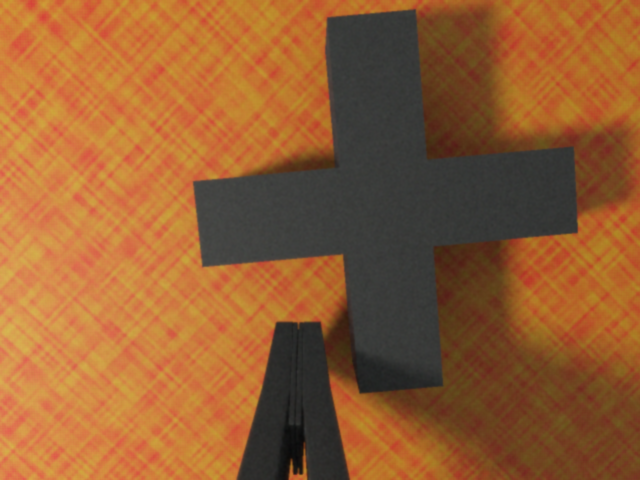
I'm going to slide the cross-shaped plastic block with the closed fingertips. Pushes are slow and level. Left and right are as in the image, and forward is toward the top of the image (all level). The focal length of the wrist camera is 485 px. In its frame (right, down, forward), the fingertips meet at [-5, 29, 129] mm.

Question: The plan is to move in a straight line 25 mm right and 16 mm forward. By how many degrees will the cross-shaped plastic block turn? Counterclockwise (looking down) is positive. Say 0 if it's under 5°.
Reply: 19

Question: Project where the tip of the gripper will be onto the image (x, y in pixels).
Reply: [394, 289]

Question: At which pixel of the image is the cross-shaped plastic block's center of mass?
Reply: [379, 206]

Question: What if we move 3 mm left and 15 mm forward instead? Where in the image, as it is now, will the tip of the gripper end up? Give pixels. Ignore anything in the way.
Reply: [289, 295]

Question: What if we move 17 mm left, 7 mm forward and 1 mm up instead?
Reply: [236, 326]

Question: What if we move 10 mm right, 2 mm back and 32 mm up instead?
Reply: [342, 408]
